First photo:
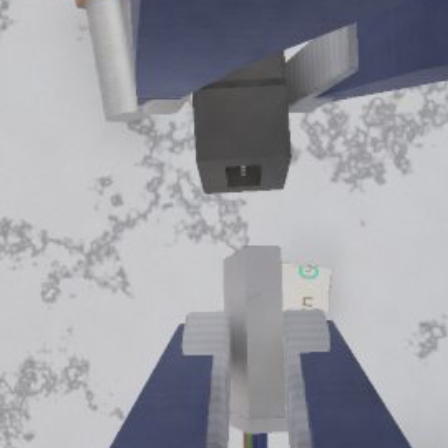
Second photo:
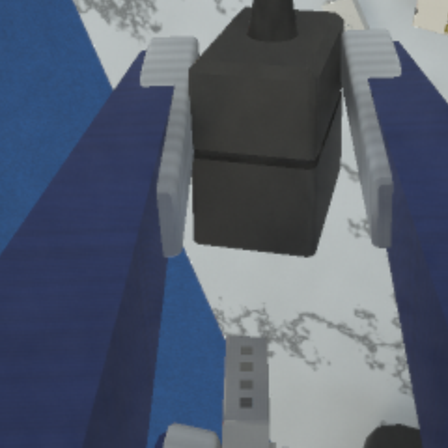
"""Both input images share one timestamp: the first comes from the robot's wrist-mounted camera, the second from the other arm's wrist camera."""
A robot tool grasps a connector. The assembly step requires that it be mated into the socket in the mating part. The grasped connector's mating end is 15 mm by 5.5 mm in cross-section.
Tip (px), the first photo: (250, 252)
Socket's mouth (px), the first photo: (243, 176)
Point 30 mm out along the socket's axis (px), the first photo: (254, 345)
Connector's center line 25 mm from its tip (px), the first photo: (254, 414)
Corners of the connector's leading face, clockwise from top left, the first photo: (222, 258), (244, 245), (281, 245), (255, 258)
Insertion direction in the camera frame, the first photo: [-0.06, -1.00, 0.07]
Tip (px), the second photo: (246, 375)
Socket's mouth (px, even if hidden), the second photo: (273, 200)
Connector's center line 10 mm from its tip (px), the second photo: (244, 440)
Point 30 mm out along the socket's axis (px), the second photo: (273, 382)
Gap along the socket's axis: 15.6 mm
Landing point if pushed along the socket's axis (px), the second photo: (245, 266)
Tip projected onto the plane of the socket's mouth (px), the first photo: (244, 153)
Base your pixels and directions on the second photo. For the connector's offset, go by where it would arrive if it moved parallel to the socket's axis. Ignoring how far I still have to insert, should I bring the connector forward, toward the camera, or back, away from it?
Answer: I should bring it back.
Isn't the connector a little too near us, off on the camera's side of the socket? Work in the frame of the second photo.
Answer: Yes
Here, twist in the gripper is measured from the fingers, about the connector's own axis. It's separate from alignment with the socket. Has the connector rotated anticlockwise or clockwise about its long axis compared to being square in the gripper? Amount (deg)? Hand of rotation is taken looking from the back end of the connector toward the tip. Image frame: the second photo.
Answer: Clockwise, 15°
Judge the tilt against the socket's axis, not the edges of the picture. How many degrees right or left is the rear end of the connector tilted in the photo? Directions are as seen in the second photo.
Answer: 2° left.
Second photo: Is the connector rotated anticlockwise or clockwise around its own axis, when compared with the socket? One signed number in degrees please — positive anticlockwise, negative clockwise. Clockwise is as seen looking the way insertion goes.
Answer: -14
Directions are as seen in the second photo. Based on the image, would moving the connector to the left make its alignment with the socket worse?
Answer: Yes
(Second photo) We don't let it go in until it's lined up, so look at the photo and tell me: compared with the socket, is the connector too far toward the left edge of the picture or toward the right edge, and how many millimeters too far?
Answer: Toward the left edge, 3.6 mm
